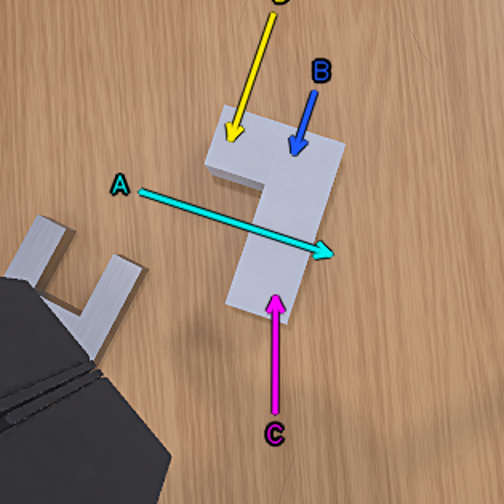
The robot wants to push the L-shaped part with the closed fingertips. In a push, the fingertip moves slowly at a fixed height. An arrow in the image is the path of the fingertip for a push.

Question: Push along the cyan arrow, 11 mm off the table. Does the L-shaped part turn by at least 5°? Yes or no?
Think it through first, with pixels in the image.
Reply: The push goes from (141, 192) to (329, 254).
In the image, it goes mostly right.
The center of mass is at (275, 206).
The push's line passes below the center of mass.
Pushing right, below the center of mass, turns it counterclockwise.
Answer: Yes
